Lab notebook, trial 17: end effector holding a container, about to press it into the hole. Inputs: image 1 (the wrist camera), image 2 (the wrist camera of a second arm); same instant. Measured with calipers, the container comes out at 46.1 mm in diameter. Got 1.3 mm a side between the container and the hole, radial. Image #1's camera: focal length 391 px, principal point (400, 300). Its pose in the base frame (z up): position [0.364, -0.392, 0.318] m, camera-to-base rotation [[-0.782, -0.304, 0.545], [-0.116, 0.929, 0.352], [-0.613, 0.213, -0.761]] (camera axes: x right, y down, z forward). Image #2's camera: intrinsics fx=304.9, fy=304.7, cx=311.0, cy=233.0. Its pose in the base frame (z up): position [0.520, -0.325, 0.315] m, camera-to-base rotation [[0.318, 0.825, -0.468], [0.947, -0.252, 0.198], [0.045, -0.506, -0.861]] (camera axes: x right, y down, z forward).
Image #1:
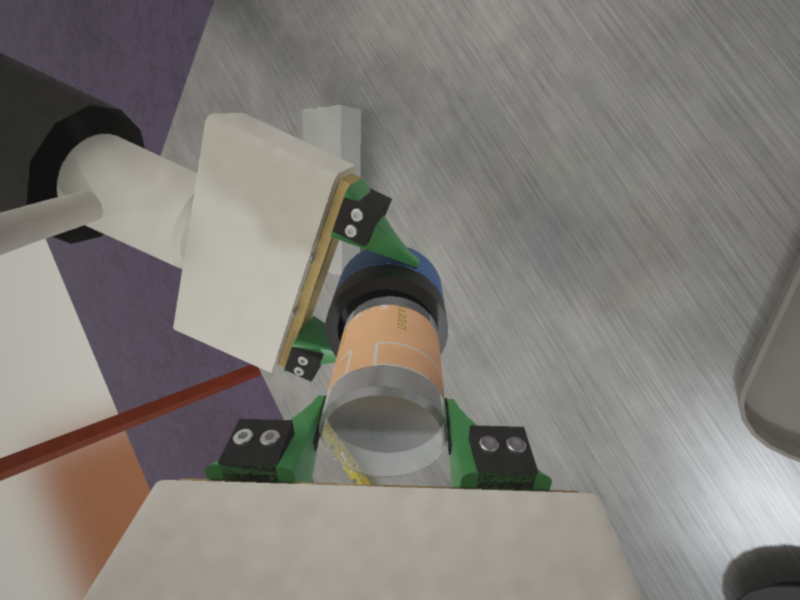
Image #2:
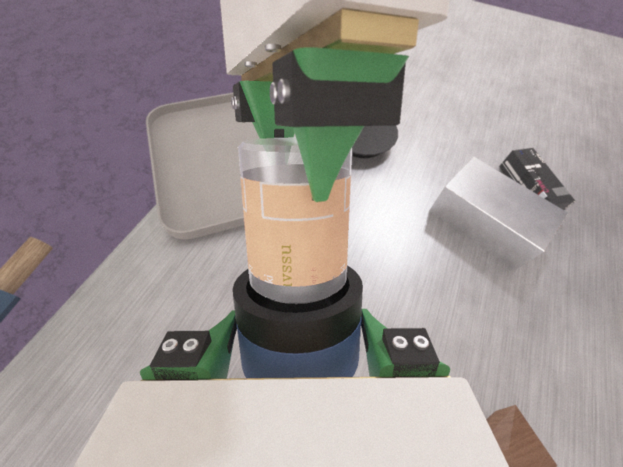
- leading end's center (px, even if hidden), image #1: (391, 335)
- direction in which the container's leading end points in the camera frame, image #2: [0.00, 0.93, 0.36]
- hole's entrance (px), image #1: (386, 332)
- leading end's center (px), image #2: (298, 278)
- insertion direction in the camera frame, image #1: [0.02, -0.49, 0.87]
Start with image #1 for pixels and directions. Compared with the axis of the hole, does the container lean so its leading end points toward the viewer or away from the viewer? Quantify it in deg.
1 degree toward
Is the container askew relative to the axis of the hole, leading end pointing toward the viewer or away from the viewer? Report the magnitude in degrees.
1 degree toward
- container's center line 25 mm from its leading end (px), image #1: (388, 367)
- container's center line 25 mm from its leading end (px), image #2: (297, 230)
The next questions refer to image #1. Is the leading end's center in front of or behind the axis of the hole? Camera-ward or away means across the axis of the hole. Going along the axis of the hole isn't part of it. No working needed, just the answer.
behind
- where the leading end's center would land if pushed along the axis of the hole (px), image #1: (391, 334)
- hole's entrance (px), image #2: (298, 282)
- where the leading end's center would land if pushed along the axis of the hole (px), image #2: (298, 279)
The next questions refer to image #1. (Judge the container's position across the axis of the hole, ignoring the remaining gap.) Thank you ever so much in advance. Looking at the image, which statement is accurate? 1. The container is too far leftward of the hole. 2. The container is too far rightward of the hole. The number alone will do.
2
